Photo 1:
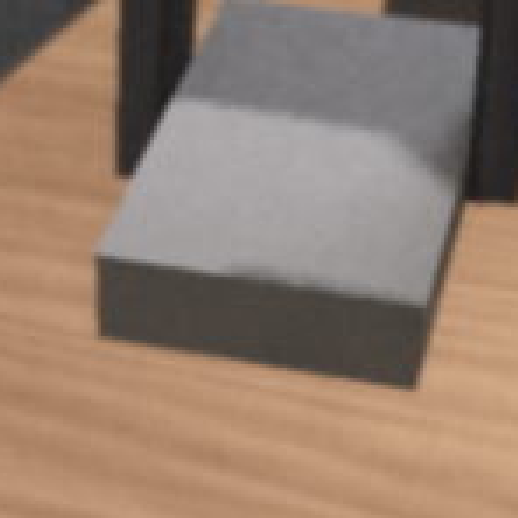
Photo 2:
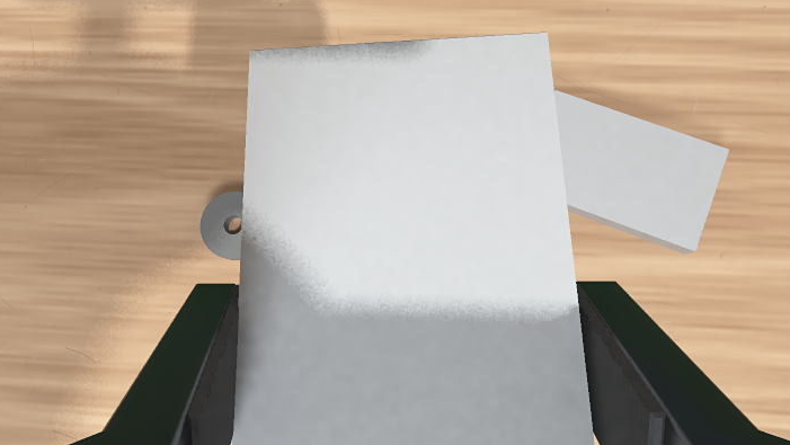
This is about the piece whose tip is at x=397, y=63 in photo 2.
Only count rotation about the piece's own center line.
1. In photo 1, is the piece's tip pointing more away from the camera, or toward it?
Toward
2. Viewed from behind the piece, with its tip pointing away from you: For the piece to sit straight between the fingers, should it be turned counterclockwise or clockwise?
Clockwise
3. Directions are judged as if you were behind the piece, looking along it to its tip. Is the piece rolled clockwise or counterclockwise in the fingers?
Counterclockwise
